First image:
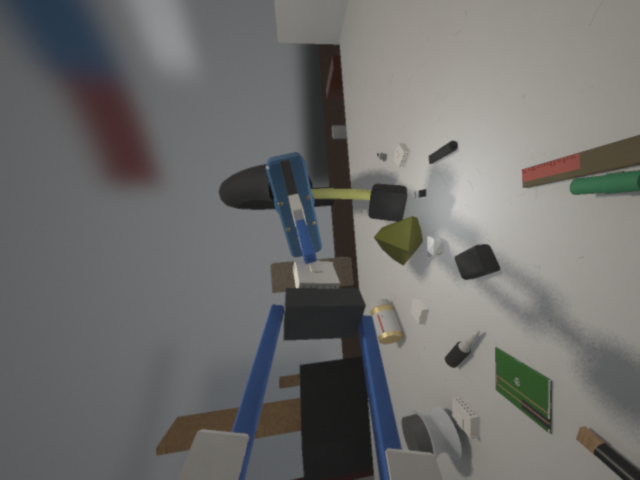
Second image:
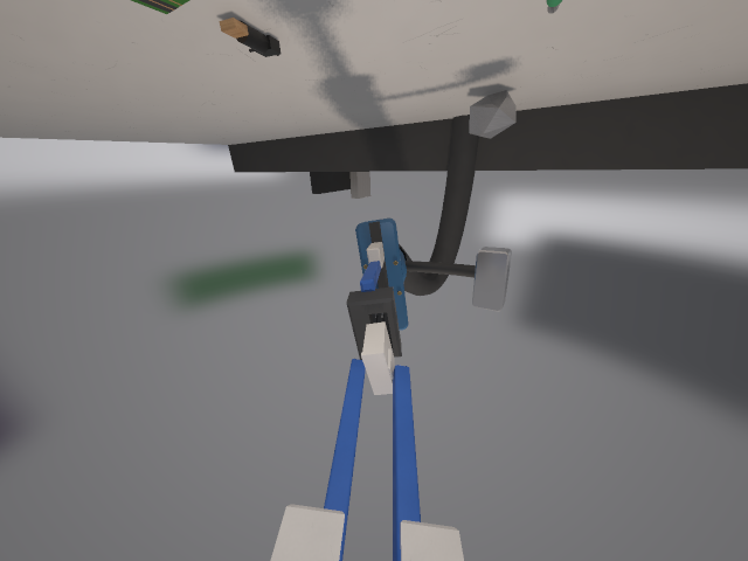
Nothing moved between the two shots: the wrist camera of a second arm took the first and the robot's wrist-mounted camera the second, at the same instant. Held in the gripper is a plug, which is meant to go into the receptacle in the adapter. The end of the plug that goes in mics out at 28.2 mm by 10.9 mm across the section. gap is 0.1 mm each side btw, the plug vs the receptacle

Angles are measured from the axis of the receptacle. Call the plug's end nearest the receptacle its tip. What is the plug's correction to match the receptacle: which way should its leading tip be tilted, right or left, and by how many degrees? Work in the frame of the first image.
Left, 3.4 degrees
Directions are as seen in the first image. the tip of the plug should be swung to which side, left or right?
left
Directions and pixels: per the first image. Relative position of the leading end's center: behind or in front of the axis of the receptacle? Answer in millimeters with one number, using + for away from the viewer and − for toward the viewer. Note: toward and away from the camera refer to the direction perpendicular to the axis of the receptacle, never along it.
0
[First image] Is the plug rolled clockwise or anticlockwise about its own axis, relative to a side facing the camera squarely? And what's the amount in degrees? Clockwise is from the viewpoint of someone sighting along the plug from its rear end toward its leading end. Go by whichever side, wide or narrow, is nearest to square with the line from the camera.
21.8° anticlockwise
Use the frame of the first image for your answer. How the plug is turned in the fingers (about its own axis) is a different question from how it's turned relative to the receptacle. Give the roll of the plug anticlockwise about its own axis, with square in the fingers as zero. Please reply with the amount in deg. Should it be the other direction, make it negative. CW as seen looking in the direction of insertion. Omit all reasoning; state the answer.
20.3
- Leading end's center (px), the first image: (318, 289)
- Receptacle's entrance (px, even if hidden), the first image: (320, 298)
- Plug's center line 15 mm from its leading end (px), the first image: (314, 275)
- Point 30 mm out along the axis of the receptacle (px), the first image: (315, 269)
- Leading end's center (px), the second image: (380, 341)
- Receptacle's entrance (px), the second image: (381, 332)
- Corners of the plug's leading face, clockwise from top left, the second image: (366, 324), (385, 321), (394, 357), (377, 359)
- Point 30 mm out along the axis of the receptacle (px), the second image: (379, 367)
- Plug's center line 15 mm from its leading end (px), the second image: (379, 360)
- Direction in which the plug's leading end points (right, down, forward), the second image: [0.07, -0.48, 0.87]
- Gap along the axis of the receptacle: 9 mm
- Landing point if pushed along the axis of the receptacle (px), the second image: (381, 332)
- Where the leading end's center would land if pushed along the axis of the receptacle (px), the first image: (320, 298)
